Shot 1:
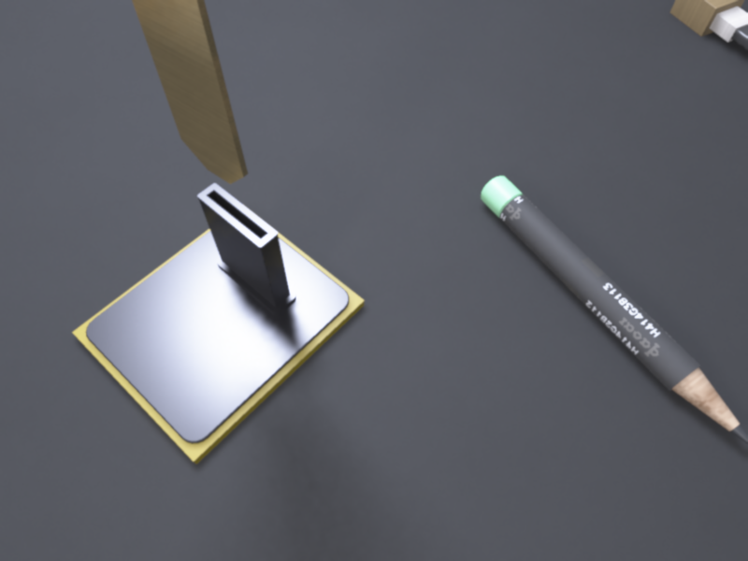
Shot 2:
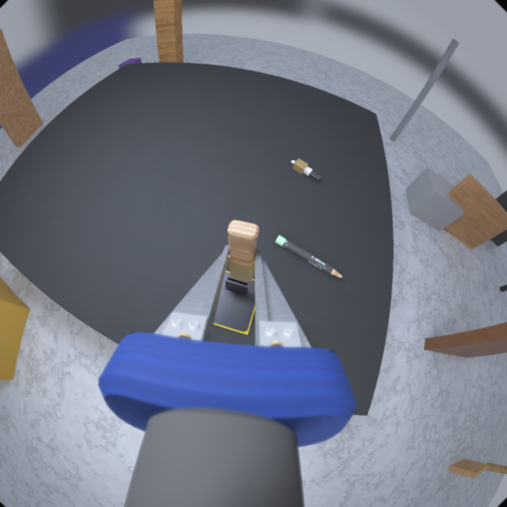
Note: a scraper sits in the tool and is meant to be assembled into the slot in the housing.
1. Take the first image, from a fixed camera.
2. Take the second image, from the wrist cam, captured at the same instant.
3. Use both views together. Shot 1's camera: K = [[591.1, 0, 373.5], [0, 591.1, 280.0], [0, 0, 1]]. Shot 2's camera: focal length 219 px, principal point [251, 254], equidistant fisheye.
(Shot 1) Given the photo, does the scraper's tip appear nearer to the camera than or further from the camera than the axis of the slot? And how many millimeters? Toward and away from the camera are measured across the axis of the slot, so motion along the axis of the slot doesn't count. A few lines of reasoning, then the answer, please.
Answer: Shot 1: tip at [219, 176], slot at [236, 213]
Shot 2: tip at [241, 280], slot at [237, 281]
Let g be the gap along the axis, d the offset away from shot 1's camera, and s the offset to the right in shot 1
s ≈ -1.6 mm
In shot 1 it looks 12.2 mm out along the axis: 0.65 g + 0.76 d = 12.2
In shot 2 it looks 4.1 mm across the axis (right is positive): -0.83 d + 0.56 s = 4.1
Solving: g = 25.8 mm, d = -6.0 mm
=> nearer, 6.0 mm
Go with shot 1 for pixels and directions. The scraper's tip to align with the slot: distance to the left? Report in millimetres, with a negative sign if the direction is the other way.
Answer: -1.6
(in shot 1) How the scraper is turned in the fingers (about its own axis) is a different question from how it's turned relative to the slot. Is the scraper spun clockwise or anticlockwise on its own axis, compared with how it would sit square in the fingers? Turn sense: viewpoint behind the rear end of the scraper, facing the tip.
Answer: clockwise
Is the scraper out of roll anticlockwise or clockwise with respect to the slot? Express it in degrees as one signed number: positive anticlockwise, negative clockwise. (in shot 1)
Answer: 3
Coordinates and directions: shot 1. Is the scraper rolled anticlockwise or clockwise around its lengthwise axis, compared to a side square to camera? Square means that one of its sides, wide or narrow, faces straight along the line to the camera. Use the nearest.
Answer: anticlockwise
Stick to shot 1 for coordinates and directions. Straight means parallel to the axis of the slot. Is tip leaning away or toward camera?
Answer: toward
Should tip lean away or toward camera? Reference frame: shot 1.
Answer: away
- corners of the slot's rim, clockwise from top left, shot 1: [205, 195], [213, 189], [268, 233], [260, 239]
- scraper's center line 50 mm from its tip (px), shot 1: [171, 19]
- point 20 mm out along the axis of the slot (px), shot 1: [224, 174]
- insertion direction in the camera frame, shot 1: [-0.01, 0.53, 0.85]
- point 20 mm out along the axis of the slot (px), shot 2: [238, 277]
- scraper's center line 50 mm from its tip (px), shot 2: [241, 265]
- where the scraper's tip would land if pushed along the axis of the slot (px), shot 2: [239, 285]
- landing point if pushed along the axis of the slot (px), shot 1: [235, 228]
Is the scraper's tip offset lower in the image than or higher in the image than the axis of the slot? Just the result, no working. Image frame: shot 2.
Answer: lower
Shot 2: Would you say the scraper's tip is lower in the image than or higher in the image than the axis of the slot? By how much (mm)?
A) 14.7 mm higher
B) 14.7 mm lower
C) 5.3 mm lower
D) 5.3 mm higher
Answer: C
